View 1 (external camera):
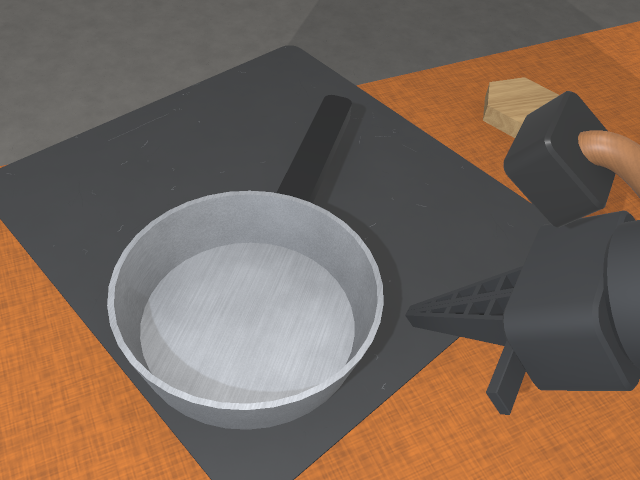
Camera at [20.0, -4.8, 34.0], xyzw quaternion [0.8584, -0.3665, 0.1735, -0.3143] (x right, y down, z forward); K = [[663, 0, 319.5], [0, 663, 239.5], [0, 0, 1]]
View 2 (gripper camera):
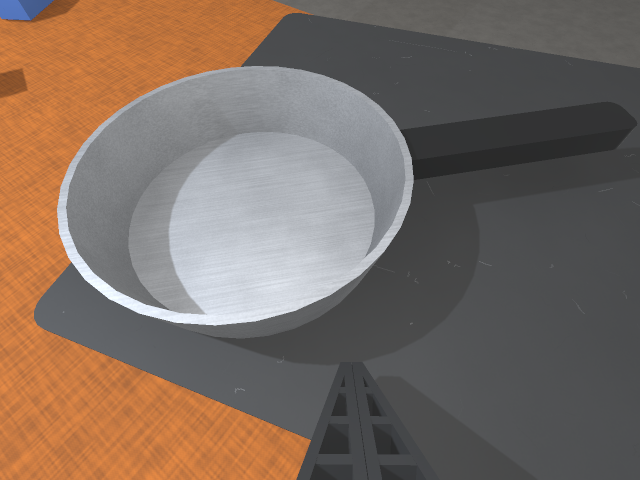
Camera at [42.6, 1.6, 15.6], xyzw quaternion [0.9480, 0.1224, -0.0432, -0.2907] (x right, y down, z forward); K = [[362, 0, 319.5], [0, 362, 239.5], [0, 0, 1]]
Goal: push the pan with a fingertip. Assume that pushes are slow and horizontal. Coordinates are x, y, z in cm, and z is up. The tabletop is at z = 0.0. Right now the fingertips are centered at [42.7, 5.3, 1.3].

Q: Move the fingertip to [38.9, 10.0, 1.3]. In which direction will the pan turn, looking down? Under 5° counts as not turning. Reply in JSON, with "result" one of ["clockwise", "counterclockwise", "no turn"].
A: {"result": "no turn"}

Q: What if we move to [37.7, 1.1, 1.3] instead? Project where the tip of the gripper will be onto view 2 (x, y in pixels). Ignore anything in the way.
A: [181, 459]

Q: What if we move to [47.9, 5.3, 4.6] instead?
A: [537, 392]

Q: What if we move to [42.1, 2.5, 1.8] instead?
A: [317, 449]

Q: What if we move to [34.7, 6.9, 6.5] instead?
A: [127, 215]

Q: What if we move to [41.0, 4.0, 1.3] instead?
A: [298, 396]

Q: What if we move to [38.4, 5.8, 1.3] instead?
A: [249, 332]
